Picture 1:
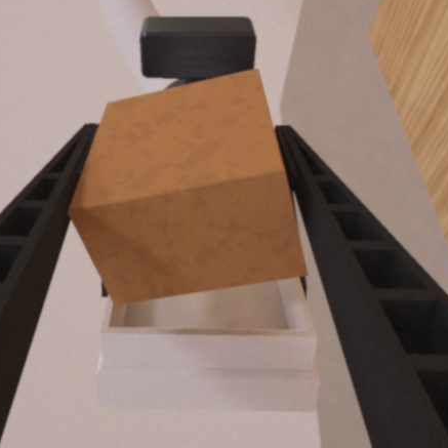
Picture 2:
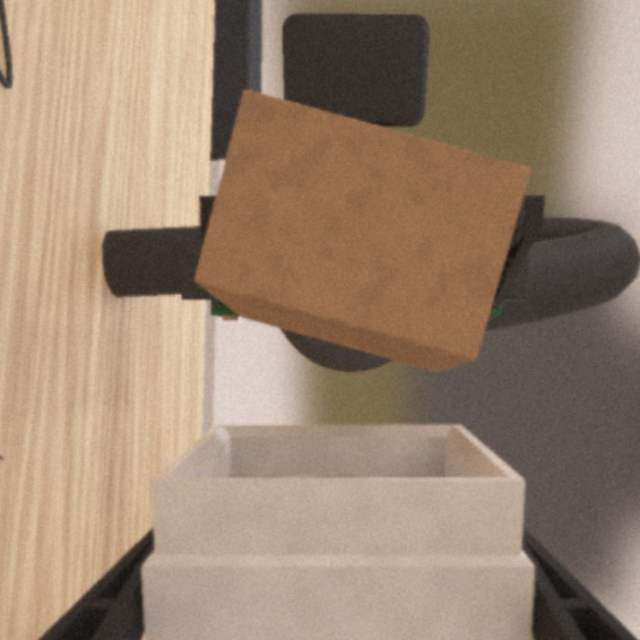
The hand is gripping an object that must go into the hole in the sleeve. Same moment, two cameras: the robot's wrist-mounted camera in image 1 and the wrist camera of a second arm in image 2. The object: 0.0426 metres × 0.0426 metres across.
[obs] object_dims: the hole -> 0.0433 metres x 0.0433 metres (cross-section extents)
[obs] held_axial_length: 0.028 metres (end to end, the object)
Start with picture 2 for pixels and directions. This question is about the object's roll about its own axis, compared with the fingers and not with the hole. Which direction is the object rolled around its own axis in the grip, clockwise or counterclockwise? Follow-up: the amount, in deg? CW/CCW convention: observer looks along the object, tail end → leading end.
1° clockwise
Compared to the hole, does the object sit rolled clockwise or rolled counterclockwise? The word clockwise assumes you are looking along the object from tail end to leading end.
clockwise
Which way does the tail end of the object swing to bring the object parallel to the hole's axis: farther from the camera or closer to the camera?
closer
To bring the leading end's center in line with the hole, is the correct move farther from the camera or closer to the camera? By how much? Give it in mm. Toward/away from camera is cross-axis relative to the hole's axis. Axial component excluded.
7.2 mm closer
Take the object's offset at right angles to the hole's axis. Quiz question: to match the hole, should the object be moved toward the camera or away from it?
Toward it
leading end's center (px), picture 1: [207, 219]
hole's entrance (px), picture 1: [204, 257]
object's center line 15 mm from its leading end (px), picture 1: [191, 173]
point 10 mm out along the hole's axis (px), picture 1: [205, 228]
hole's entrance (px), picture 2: [338, 446]
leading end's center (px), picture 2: [338, 335]
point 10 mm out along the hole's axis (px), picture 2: [338, 388]
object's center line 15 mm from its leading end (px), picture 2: [361, 251]
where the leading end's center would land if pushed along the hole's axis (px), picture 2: [338, 439]
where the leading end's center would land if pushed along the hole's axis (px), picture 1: [205, 276]
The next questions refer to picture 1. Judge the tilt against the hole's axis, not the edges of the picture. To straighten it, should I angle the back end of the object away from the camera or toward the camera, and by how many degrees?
Away from the camera, 7 degrees
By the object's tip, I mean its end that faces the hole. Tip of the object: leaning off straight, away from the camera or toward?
Away
